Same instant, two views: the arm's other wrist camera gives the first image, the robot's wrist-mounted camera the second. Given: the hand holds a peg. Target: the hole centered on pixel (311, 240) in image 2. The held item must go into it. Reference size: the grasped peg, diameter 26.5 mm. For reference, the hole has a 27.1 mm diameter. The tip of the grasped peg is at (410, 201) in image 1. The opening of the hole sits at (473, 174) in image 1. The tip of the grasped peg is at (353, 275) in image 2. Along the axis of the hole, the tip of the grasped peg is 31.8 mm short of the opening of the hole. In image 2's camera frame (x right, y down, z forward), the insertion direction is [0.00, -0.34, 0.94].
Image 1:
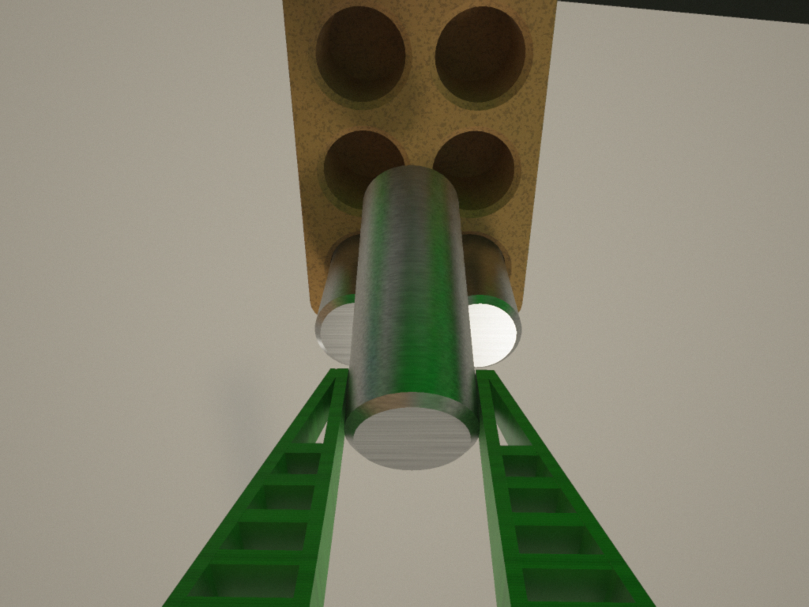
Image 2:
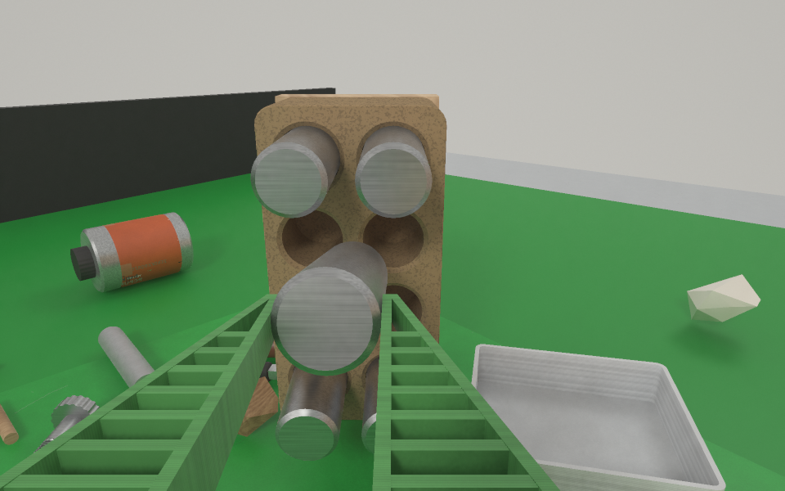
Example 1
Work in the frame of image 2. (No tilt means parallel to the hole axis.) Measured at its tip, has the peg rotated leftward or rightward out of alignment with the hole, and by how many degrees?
Rightward, 5°
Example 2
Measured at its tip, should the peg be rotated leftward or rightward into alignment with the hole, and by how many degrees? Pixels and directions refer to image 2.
Leftward, 5°
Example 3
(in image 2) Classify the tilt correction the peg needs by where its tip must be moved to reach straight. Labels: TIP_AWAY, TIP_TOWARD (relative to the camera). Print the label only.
TIP_TOWARD
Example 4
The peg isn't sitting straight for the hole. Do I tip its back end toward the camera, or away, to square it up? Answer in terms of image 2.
Away
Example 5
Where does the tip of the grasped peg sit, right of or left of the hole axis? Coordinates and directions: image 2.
Right
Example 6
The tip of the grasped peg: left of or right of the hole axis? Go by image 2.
Right
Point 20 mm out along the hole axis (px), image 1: (479, 196)
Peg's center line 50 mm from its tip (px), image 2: (337, 301)
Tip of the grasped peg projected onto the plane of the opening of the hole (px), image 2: (358, 246)
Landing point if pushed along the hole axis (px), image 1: (411, 165)
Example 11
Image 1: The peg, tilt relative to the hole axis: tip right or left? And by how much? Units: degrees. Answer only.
Right, 1°
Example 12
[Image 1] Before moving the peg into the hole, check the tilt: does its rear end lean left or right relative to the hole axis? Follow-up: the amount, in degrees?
Left, 1°
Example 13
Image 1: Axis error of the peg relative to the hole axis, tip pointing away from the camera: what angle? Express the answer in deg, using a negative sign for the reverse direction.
-15
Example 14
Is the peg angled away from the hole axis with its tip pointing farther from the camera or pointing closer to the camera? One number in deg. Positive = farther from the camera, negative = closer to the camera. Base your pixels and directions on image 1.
-15
